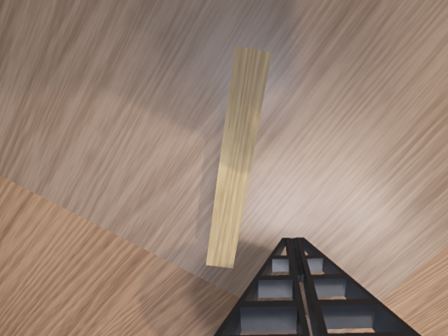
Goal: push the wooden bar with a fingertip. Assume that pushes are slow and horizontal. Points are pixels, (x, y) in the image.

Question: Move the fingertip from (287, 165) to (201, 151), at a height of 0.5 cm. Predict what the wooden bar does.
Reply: It slides, and turns counterclockwise by about 30° (seen from above).
